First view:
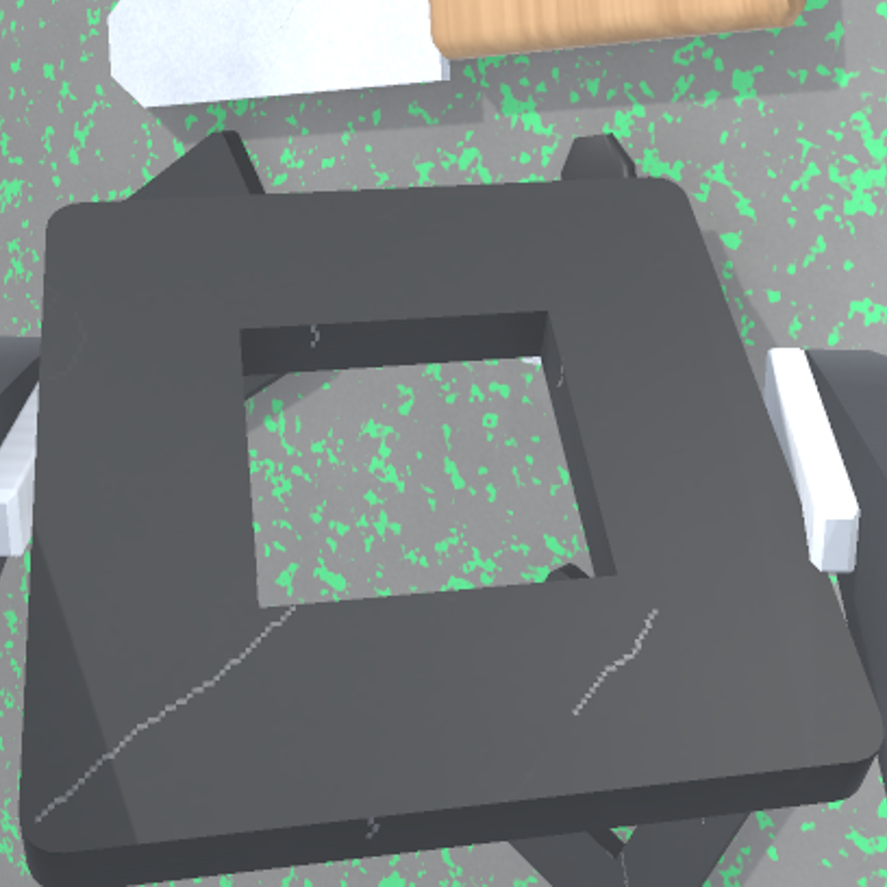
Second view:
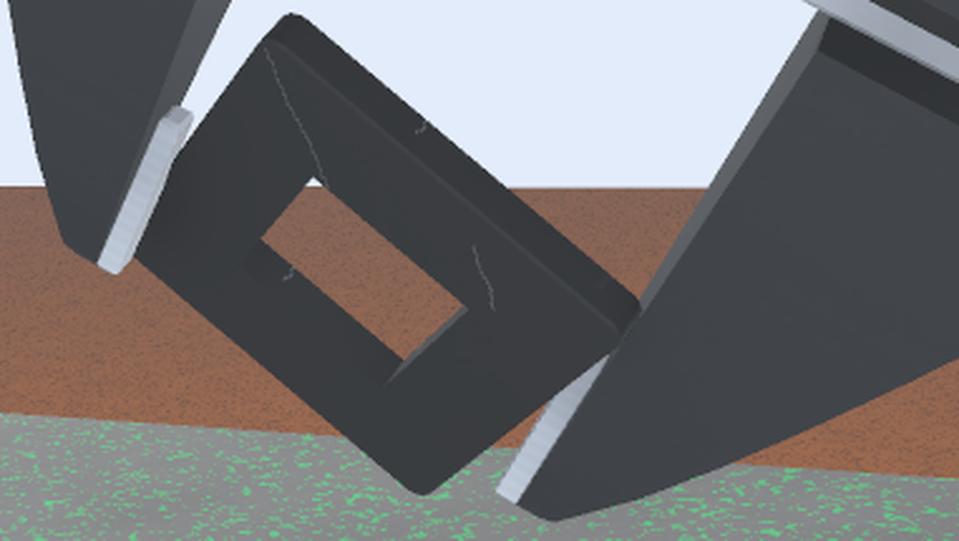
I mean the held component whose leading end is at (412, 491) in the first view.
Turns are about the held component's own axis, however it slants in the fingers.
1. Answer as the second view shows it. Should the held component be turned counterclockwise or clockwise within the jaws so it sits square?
Counterclockwise

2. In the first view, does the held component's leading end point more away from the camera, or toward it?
Away

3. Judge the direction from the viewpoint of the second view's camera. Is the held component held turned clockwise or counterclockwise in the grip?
Clockwise

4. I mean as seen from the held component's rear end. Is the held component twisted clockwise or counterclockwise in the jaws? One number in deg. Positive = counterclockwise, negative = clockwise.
11

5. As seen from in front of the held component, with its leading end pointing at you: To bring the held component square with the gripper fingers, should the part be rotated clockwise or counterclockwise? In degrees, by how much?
11 degrees counterclockwise
